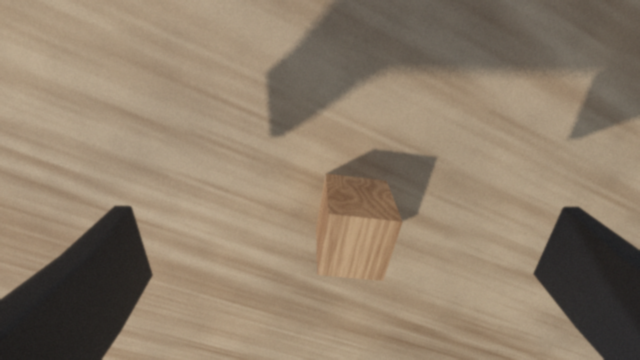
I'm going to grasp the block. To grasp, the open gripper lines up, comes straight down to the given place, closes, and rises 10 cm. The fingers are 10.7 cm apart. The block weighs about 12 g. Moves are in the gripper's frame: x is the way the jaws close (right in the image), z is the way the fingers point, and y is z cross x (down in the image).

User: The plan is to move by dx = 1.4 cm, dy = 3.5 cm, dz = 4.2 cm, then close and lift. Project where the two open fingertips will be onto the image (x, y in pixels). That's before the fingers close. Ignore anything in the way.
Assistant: (241, 242) and (491, 242)

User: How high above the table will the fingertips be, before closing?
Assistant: 1.0 cm

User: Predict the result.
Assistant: It's held firmly, and lifts cleanly.

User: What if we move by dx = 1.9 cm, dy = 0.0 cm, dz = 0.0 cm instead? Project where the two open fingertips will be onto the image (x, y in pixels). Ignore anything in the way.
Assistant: (216, 242) and (615, 242)
